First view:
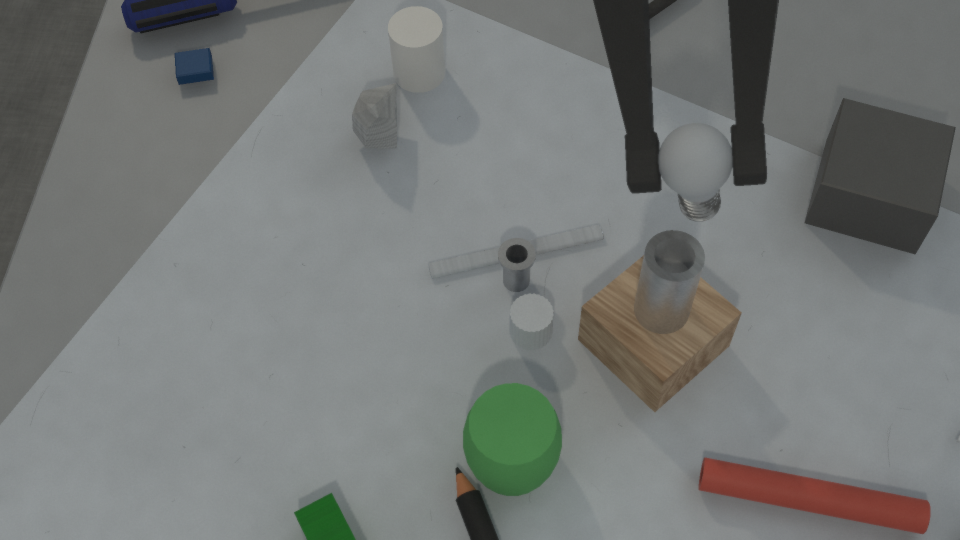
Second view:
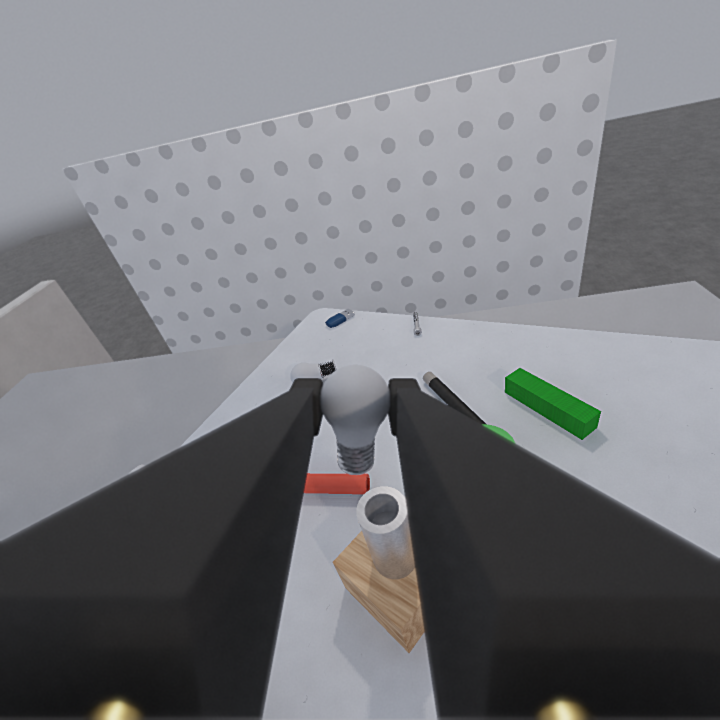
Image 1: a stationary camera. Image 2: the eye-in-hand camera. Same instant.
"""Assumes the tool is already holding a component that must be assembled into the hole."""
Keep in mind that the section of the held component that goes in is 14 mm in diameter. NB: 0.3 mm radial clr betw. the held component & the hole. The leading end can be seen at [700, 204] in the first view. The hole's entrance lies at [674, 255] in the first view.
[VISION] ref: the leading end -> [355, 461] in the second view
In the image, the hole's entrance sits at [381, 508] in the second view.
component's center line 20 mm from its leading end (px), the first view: [696, 174]
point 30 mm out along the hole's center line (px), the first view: [686, 209]
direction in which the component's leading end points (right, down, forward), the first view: [0.22, 0.43, 0.88]
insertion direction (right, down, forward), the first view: [0.02, 0.51, 0.86]
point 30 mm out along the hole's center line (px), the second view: [368, 463]
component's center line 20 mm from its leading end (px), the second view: [355, 420]
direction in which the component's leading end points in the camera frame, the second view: [0.00, 0.85, 0.53]
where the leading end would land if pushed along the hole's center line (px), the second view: [371, 510]
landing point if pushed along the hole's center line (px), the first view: [686, 255]
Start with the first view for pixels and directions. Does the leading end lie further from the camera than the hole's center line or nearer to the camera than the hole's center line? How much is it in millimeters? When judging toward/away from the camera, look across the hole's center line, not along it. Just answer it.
1 mm further
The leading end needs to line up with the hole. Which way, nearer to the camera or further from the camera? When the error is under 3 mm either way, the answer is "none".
none
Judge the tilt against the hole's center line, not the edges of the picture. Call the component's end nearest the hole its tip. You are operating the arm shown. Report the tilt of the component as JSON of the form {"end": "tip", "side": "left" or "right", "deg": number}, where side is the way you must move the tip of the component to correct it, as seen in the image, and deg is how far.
{"end": "tip", "side": "left", "deg": 10}
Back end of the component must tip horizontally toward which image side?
Right
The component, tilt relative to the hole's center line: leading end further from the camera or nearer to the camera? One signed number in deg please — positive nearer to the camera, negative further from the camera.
-8
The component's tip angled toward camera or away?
away
